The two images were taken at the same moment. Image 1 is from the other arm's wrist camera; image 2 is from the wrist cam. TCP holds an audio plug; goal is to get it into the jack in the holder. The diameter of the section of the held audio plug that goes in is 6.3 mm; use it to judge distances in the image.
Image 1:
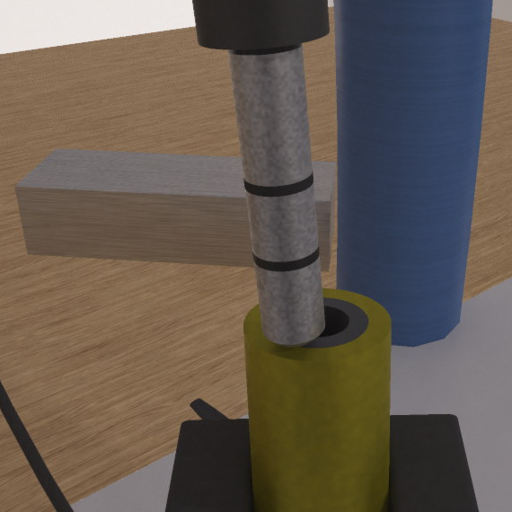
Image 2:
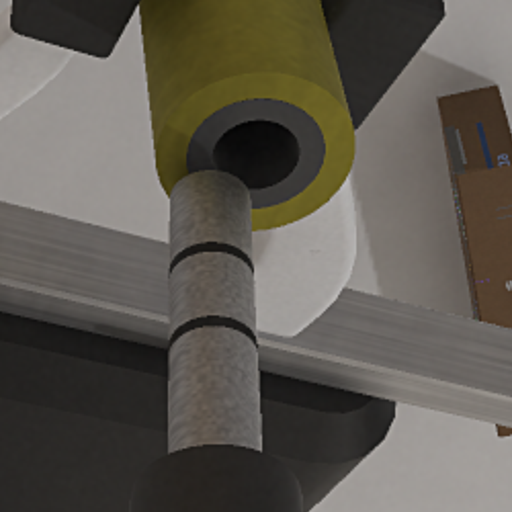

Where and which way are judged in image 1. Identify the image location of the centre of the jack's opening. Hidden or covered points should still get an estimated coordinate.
(317,321)

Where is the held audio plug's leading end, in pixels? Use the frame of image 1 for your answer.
(294,334)

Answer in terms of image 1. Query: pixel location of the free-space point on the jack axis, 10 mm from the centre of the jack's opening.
(315,234)

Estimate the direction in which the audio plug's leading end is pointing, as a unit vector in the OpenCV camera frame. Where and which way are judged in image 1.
[0.07, 0.92, 0.38]

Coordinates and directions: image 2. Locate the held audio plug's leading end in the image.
(209,192)

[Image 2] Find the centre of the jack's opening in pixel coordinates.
(256,155)

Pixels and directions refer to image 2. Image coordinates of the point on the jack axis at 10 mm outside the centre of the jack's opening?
(271,238)

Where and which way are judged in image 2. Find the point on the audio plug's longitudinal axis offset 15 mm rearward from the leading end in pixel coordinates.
(212,331)

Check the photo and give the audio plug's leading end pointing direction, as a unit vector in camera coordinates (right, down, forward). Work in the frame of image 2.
[-0.03, -0.69, 0.73]

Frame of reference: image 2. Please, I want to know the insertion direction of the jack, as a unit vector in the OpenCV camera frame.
[-0.10, -0.65, 0.75]

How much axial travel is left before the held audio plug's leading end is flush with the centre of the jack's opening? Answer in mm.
0.8 mm

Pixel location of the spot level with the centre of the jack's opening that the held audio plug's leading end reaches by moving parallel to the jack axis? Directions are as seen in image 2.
(208,186)

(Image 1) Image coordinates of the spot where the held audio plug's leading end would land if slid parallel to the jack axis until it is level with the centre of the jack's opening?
(294,341)

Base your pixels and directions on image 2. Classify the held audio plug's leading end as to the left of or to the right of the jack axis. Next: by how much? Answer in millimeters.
4.1 mm left

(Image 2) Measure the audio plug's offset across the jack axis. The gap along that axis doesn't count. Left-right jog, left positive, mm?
-4.1 mm

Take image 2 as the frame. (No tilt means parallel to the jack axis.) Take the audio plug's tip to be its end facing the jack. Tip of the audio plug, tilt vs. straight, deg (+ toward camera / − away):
2°

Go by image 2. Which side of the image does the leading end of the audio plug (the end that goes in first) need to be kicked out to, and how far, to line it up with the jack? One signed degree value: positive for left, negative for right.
5°

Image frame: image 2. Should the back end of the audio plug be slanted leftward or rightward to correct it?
It should be slanted rightward.

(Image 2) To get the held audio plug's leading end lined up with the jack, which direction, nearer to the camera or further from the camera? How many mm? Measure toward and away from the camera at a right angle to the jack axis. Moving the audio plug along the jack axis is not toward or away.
2.3 mm nearer
